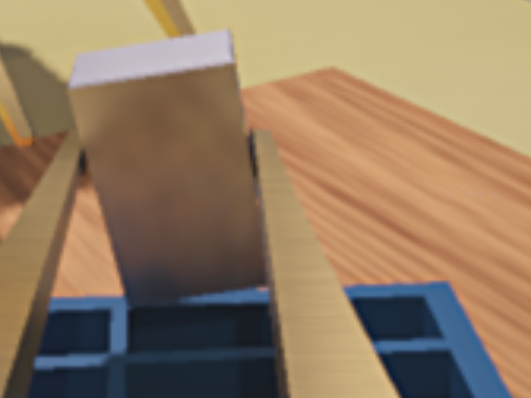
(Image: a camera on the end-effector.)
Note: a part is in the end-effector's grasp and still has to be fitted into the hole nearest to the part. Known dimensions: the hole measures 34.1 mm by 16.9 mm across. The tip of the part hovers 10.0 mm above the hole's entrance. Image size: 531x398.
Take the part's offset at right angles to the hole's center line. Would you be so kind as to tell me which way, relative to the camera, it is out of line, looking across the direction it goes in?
Away from the camera
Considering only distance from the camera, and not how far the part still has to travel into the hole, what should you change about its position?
Move it closer to the camera
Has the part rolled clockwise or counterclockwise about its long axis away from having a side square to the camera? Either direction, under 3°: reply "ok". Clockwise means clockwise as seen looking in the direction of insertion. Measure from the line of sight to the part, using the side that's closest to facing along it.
clockwise
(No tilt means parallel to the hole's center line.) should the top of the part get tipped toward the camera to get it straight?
no
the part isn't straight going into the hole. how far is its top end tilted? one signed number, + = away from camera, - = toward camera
-5°
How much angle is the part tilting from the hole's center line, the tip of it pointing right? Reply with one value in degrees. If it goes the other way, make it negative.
10
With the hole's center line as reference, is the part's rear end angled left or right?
left
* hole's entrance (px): (200, 326)
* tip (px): (199, 275)
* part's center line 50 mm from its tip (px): (157, 84)
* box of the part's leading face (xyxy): [129, 246, 270, 306]
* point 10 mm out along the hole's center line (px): (200, 289)
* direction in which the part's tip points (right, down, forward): [0.16, 0.87, 0.46]
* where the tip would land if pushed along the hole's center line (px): (199, 311)
